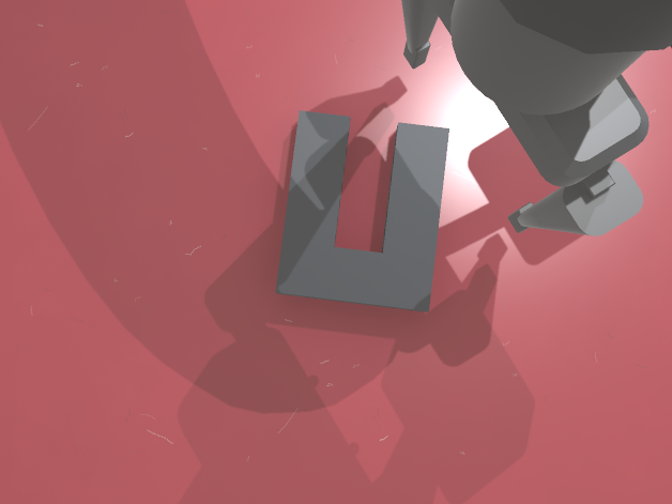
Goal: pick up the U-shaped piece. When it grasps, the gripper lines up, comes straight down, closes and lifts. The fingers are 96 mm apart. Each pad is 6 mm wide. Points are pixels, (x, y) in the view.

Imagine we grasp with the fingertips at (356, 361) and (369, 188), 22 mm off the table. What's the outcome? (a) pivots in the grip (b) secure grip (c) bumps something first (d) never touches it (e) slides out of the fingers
d
